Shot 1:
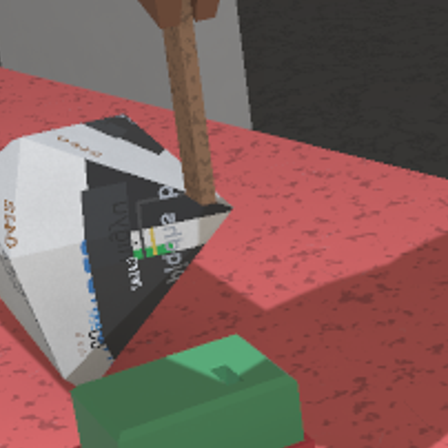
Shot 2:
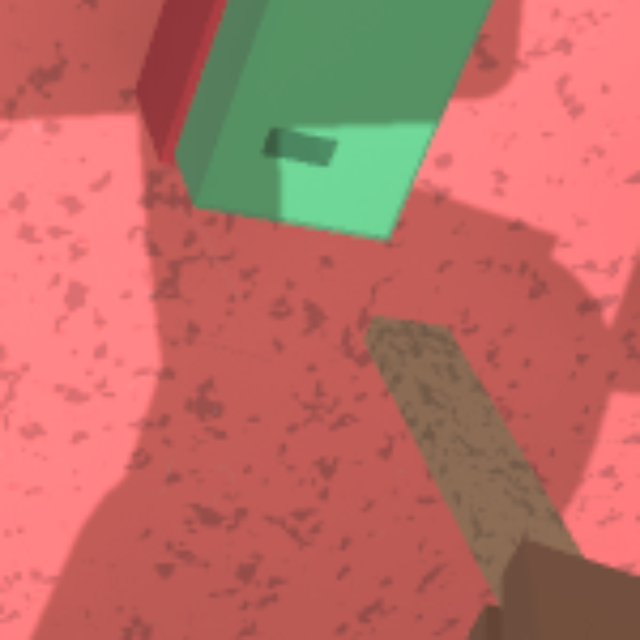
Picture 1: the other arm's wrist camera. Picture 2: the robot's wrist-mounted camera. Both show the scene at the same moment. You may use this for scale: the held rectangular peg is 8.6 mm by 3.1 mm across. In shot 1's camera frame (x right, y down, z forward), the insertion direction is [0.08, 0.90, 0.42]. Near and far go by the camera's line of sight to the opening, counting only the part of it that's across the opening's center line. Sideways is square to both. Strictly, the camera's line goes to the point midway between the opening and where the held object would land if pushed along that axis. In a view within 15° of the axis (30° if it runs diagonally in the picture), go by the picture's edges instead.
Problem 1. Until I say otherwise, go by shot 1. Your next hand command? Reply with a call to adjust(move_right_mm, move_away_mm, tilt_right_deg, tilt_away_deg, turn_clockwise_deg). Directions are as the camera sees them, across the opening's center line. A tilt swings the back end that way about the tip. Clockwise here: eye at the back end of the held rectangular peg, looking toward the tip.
adjust(0.1, -0.4, 0, 0, 0)
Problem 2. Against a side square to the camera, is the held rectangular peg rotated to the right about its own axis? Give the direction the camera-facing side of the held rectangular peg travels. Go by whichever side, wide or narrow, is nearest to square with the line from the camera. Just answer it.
Yes
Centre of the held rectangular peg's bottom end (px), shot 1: (200, 198)
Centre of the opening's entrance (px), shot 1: (226, 373)
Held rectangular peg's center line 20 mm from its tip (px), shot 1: (188, 103)
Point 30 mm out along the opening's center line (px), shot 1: (208, 245)
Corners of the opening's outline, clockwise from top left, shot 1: (209, 368), (225, 363), (244, 379), (227, 384)
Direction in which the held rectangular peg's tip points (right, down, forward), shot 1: [0.08, 0.91, 0.42]
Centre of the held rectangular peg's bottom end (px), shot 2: (405, 332)
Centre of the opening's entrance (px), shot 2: (300, 148)
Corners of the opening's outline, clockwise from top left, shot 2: (271, 128), (339, 142), (328, 168), (261, 154)
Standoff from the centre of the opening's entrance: 40.5 mm
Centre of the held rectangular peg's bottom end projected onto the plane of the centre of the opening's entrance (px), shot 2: (303, 149)
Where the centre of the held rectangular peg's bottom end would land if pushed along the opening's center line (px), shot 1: (226, 373)
